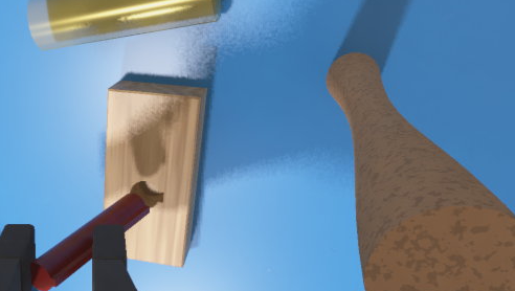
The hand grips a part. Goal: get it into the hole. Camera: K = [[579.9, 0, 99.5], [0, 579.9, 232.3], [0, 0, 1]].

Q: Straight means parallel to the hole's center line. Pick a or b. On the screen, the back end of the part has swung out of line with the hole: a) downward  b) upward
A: a

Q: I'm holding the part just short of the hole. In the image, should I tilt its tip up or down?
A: Down

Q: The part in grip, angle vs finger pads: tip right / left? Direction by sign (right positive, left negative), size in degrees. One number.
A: 34.7

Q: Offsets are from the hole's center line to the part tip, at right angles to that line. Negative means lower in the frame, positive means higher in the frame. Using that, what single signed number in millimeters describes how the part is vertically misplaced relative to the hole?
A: +1.0 mm

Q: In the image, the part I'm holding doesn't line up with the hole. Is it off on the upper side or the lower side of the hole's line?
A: upper

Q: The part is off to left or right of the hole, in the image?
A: Left

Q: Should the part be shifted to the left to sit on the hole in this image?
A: No

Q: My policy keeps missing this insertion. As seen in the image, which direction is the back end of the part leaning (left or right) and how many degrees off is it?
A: Left, 18.5 degrees

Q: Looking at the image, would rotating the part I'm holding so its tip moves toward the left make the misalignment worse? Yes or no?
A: No

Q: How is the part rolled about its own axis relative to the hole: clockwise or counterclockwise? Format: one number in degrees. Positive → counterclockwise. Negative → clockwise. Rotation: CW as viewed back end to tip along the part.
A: 2.4

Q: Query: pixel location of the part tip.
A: (134, 205)

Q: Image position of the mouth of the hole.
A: (144, 194)

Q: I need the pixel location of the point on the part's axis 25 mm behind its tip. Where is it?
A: (94, 235)

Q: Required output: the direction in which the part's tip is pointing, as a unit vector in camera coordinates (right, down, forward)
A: [0.58, -0.44, 0.69]

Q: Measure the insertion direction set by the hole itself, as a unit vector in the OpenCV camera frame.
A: [0.29, -0.41, 0.87]

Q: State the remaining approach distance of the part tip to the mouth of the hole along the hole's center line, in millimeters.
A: 13.7 mm

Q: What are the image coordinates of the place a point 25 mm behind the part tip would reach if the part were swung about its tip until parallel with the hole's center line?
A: (116, 233)

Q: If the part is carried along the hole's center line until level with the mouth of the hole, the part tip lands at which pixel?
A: (142, 192)
